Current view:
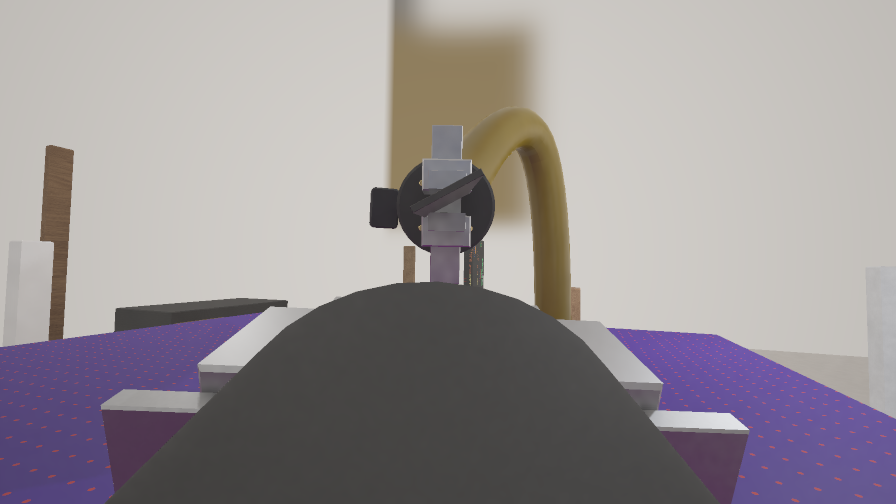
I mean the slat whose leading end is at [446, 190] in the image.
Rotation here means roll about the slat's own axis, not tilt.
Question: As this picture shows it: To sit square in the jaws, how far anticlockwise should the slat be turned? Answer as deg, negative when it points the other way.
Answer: -29.1

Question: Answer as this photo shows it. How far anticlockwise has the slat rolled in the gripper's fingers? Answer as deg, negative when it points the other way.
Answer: 29.1

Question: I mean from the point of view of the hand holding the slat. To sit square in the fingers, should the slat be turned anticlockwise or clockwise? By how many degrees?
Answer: 29.1° anticlockwise
